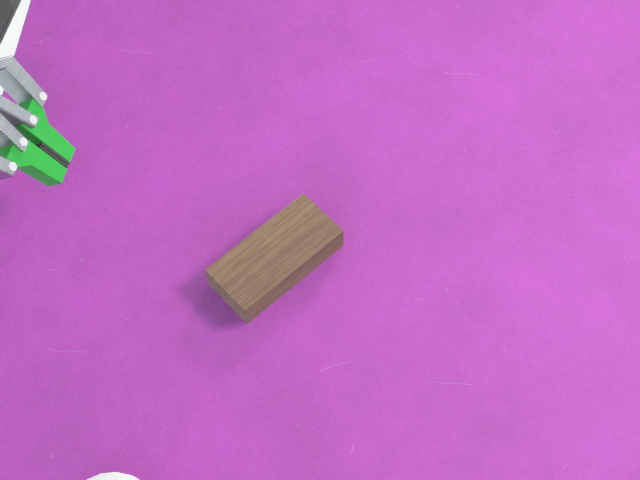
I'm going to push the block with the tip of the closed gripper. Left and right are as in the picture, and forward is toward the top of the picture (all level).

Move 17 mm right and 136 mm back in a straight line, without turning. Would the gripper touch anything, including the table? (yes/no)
no
